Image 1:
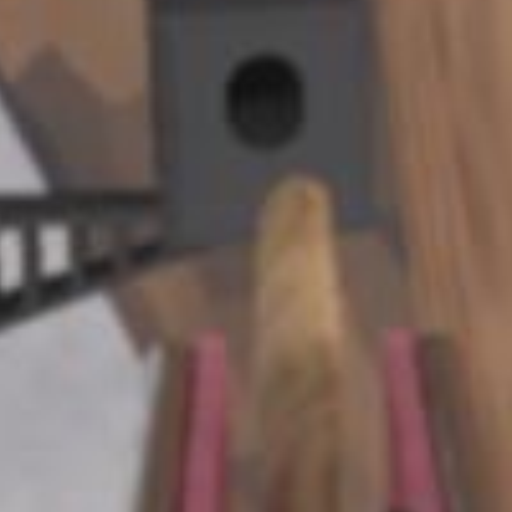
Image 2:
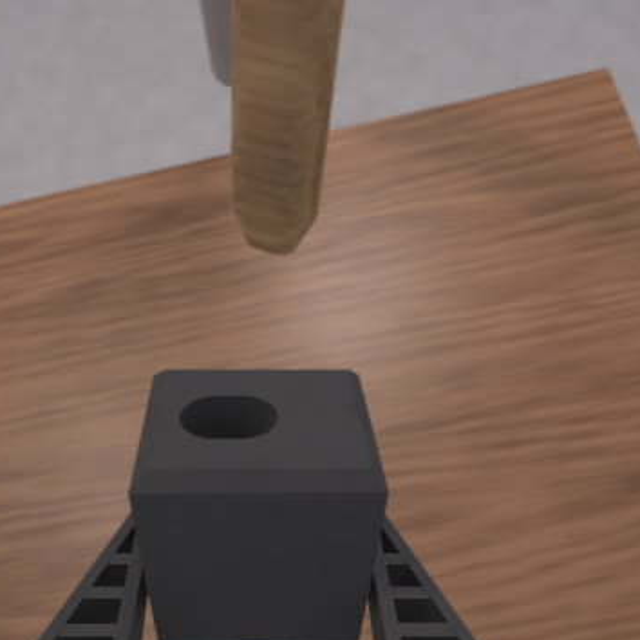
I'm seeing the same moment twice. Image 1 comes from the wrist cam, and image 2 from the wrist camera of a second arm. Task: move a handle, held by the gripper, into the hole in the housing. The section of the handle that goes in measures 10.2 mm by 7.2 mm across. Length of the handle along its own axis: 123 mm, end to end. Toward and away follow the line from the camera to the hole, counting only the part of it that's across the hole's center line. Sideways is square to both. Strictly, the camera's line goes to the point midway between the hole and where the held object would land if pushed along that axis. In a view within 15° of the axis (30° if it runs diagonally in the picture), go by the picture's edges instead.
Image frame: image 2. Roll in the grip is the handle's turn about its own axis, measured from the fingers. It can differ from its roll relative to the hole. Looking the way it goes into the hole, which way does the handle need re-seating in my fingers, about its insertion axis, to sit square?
Counterclockwise

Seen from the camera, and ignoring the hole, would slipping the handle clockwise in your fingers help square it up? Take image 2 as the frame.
No

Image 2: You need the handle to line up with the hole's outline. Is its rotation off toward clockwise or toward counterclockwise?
It's off toward clockwise.

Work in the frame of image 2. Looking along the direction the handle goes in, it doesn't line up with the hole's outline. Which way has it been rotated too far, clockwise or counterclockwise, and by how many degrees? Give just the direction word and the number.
clockwise 28

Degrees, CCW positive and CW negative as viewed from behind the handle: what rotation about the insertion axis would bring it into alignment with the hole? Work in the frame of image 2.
28°

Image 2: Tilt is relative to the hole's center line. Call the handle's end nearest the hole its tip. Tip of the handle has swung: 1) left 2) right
1

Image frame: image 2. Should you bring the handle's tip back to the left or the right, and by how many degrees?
The right, 3°

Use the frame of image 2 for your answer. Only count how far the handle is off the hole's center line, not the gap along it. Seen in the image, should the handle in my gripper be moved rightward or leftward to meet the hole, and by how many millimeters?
Leftward, 5.8 mm

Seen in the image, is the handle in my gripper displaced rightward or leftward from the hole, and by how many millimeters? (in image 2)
Rightward, 5.8 mm

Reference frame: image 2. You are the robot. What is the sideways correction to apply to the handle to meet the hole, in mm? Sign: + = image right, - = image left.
-5.8 mm

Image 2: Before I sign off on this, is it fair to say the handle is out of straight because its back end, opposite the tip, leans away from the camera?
No

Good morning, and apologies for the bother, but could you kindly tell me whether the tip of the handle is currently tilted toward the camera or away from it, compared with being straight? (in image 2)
Away
